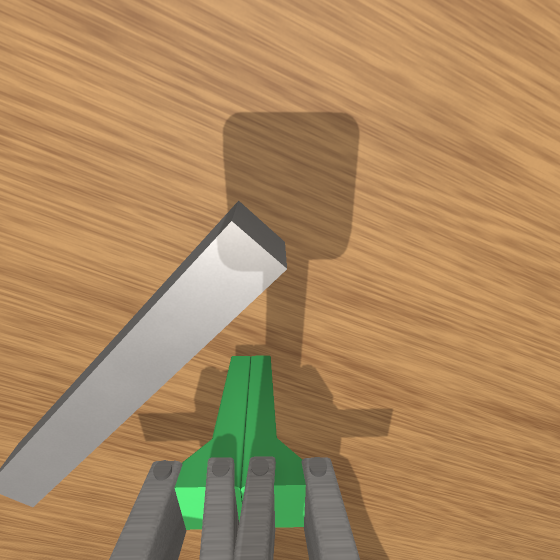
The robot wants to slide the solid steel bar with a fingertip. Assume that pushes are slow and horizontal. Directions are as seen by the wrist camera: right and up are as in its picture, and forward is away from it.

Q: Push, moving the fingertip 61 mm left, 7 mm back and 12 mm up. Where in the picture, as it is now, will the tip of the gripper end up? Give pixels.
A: (86, 350)

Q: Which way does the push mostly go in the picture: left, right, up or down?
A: left

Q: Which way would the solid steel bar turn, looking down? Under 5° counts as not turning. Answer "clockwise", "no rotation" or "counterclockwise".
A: counterclockwise
